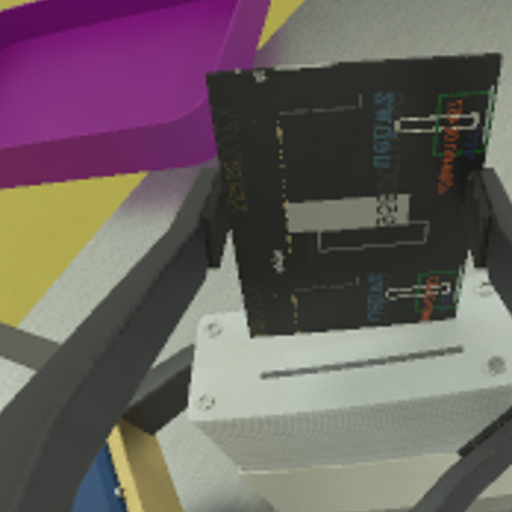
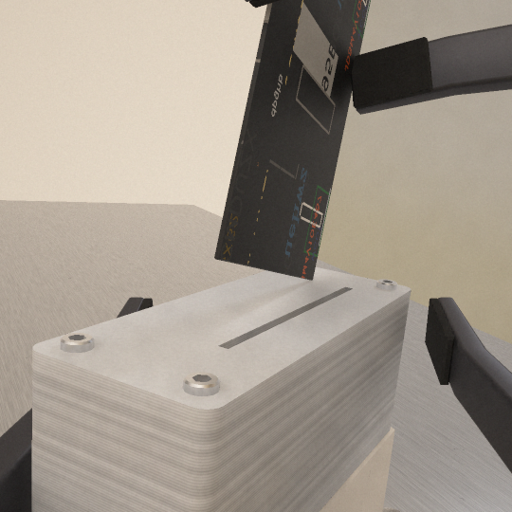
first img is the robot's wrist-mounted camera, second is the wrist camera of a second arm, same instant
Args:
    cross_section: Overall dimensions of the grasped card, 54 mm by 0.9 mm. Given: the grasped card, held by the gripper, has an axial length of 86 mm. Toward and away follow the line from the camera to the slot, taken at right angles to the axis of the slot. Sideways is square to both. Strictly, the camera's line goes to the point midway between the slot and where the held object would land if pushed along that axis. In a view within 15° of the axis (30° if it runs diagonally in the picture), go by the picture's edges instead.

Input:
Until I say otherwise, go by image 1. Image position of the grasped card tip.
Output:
[353, 328]
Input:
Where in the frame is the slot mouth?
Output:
[359, 364]
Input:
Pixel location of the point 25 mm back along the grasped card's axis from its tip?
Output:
[354, 271]
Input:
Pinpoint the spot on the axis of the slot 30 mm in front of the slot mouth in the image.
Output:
[327, 303]
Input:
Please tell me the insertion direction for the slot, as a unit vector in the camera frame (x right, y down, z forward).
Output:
[0.26, 0.70, 0.67]
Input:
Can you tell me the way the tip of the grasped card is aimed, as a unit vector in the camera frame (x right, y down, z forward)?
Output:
[0.00, 0.73, 0.68]
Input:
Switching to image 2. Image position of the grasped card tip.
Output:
[272, 271]
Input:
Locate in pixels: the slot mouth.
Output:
[297, 312]
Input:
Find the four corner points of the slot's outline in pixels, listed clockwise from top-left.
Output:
[218, 345], [344, 287], [352, 288], [229, 348]
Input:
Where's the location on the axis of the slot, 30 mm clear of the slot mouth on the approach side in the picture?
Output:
[313, 165]
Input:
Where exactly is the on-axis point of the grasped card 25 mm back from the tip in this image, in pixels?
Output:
[297, 154]
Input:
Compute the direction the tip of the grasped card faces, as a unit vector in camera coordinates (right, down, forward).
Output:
[-0.20, 0.98, -0.01]
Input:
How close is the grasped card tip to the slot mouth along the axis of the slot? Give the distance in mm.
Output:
7.1 mm
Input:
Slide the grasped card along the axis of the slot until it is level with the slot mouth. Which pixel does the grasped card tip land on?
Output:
[269, 304]
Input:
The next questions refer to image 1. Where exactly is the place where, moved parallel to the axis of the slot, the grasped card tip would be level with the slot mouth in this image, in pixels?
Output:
[360, 341]
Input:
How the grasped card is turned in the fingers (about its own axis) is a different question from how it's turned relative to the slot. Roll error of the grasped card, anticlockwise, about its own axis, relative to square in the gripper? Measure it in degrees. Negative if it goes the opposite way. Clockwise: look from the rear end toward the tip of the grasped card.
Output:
6
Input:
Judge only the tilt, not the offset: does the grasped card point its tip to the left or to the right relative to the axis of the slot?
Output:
Left
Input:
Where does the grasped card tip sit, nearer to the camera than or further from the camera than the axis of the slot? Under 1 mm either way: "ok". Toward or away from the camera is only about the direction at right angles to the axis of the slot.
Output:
Further
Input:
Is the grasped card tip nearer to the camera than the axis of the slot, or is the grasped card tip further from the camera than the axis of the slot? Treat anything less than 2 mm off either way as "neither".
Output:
Further
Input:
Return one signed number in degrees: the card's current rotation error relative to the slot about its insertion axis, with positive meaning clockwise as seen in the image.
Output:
-6
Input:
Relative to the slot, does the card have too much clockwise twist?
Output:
No.
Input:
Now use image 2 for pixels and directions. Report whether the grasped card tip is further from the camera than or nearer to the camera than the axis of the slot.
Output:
Further
